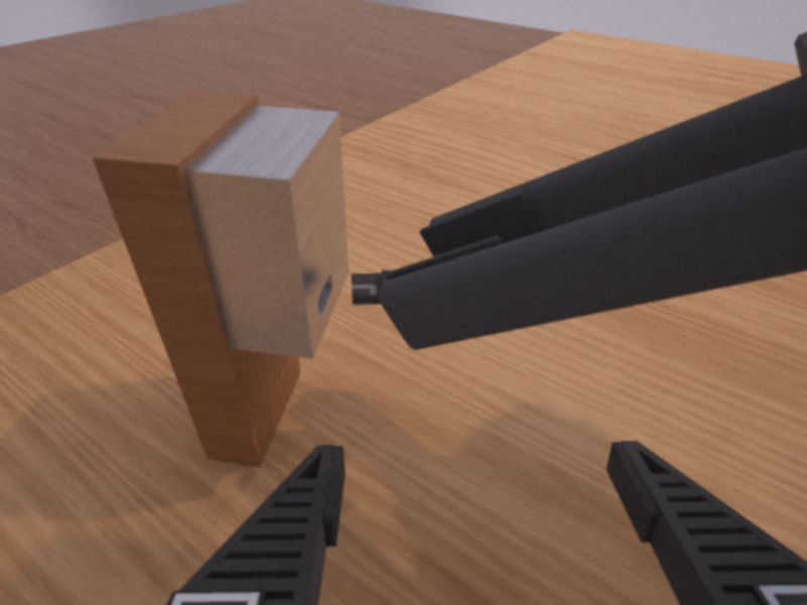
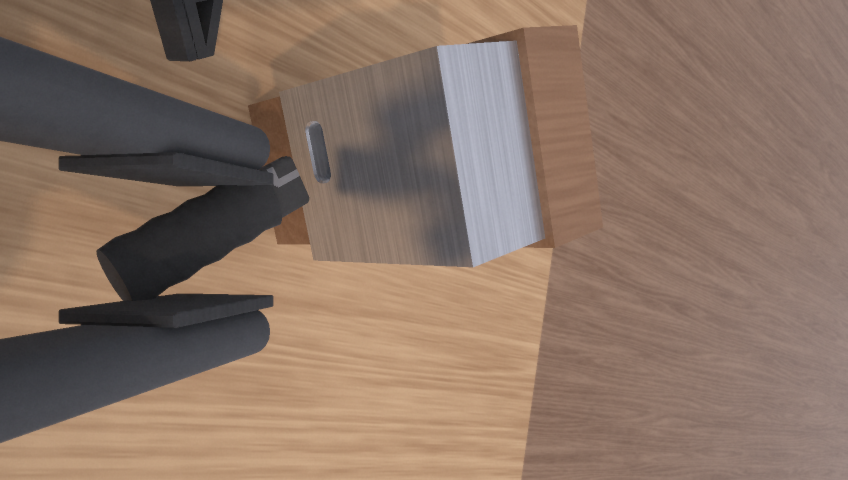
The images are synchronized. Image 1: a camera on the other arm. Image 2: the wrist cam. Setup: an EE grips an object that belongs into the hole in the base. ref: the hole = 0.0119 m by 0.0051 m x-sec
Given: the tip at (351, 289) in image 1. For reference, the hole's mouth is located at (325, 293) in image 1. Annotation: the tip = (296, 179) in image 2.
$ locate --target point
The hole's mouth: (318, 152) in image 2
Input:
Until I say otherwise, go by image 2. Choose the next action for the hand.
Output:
Swing the object's rear end 14.6° up in the image, pivoting on its tip. Move the object 4.4 mm up in the image and 1.2 mm toward the camera. Then push it straight in.
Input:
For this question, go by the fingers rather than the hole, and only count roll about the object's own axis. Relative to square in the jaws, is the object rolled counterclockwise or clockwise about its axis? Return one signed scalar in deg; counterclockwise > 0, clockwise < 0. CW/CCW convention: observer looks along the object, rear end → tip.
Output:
-0.7
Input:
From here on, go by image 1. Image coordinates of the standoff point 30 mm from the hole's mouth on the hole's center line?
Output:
(442, 307)
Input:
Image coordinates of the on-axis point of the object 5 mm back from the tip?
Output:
(370, 288)
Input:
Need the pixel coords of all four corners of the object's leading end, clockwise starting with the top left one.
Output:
(351, 272), (351, 295), (352, 306), (351, 283)
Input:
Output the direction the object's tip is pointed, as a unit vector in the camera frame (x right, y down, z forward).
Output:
[-0.99, 0.03, -0.10]
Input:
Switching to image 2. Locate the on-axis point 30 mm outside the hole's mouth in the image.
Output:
(180, 178)
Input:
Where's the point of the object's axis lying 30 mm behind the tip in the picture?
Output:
(166, 251)
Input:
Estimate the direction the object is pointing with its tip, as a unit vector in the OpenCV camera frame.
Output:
[0.65, -0.48, 0.59]
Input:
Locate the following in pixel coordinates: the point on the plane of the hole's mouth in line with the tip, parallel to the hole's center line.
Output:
(319, 174)
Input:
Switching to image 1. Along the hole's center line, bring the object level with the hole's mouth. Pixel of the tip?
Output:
(330, 286)
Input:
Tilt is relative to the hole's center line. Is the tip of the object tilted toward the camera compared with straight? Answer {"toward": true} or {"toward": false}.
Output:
{"toward": true}
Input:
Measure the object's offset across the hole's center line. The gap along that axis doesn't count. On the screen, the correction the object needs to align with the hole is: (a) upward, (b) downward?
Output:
(b) downward
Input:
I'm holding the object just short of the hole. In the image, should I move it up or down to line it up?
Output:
down
